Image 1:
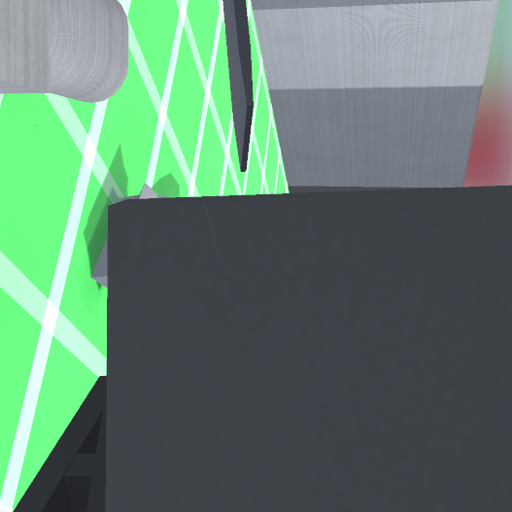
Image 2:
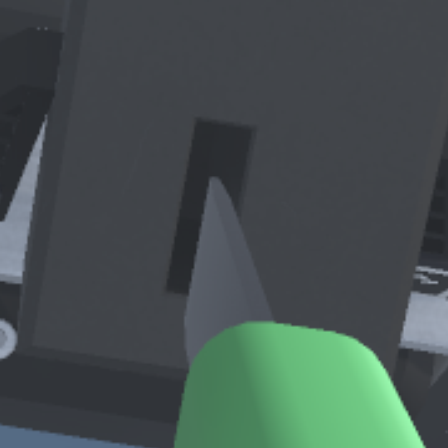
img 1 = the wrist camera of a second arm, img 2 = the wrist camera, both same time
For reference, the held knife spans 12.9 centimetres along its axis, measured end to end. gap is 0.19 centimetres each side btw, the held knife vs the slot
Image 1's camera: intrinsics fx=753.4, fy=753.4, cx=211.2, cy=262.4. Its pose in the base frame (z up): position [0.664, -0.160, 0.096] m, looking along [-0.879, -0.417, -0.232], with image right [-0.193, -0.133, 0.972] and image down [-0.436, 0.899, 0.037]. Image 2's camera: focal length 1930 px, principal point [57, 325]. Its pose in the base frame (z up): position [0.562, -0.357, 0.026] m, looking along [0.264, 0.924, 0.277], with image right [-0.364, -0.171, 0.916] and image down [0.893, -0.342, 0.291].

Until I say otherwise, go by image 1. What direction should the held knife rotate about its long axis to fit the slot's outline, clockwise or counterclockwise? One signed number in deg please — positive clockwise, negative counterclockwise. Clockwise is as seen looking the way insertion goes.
0
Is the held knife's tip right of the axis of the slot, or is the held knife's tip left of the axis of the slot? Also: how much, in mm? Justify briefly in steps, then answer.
Tip at [246, 140], slot at [277, 273]
Gap along the axis ≈ 17.0 mm
Pushed straight in, it lands at [259, 276]
Its miss has a component of 18.7 px left
Scale that way ≈ 9.83 px/mm
Offset = 18.7 / 9.83 = 1.9 mm
Answer: left, 1.9 mm
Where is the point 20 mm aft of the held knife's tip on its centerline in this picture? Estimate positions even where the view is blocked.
[234, 9]
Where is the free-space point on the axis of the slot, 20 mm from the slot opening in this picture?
[261, 116]
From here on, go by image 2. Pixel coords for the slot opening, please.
[208, 212]
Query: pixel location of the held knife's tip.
[201, 248]
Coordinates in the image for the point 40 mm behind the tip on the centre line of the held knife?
[240, 400]
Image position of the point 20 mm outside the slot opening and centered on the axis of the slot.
[224, 266]
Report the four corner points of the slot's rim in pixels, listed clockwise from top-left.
[196, 120], [252, 129], [220, 301], [165, 292]
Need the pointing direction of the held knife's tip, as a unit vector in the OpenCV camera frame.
[0.01, -0.28, 0.96]
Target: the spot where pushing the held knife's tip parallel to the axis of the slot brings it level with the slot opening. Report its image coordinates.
[189, 203]
